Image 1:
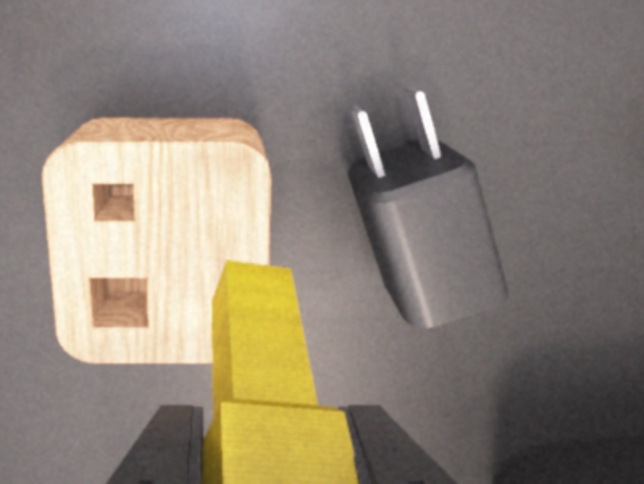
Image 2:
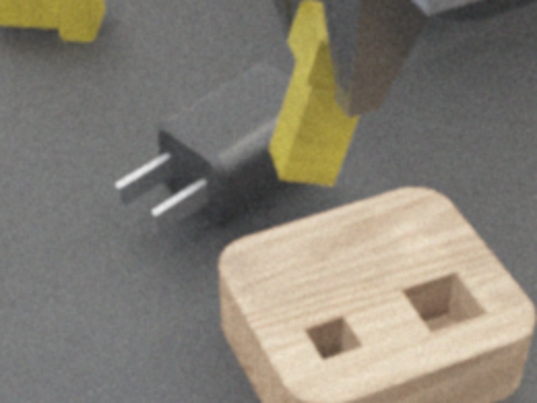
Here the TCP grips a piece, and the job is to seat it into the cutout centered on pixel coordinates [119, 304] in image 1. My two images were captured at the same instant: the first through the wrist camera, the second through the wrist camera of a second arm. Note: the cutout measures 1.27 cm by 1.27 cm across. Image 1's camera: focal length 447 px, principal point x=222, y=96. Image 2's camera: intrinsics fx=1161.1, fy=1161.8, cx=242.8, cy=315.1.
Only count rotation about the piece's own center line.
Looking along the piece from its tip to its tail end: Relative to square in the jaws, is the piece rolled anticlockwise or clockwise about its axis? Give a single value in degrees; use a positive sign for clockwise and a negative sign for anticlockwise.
-14
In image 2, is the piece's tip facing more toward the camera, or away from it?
away
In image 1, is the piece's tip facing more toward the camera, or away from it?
away
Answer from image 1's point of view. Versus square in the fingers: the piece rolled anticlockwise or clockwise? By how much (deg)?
14° clockwise
